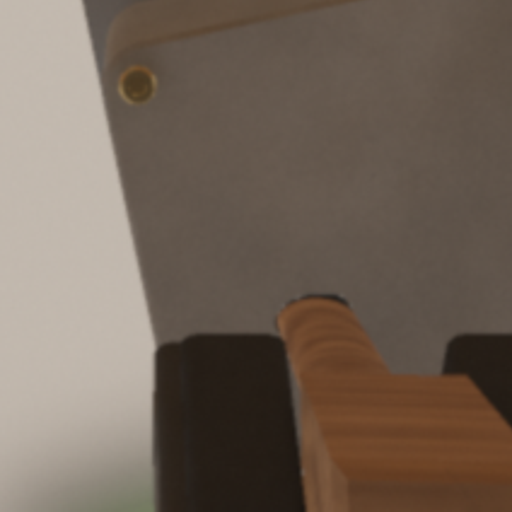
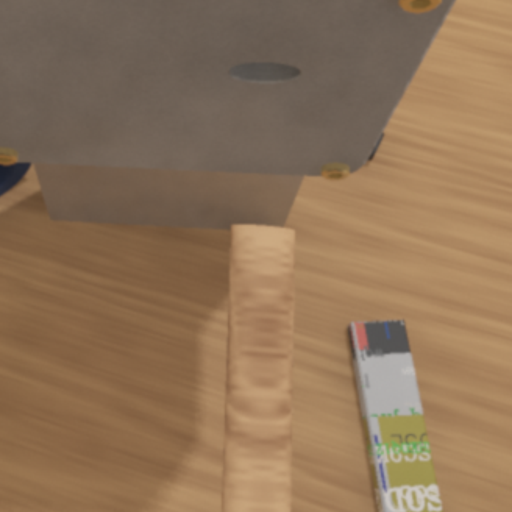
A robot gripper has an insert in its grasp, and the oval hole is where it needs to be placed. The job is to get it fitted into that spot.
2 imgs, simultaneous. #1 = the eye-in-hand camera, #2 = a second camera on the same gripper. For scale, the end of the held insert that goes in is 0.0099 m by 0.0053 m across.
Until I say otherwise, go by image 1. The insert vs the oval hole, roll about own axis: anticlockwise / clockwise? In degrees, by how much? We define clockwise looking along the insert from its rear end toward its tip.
13 degrees clockwise

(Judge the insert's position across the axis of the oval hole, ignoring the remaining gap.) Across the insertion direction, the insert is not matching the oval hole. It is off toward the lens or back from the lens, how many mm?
Toward the lens, 8.6 mm.

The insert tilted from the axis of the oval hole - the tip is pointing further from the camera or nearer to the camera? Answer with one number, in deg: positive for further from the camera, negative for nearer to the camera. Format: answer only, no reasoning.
11
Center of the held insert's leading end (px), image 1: (317, 321)
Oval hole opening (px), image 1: (314, 317)
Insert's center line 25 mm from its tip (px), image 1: (339, 367)
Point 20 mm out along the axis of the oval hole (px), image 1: (334, 383)
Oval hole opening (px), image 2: (264, 73)
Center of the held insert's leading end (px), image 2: (263, 228)
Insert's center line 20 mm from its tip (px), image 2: (259, 365)
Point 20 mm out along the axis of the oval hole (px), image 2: (266, 194)
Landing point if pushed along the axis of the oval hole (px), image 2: (261, 98)
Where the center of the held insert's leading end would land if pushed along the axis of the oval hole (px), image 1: (297, 256)
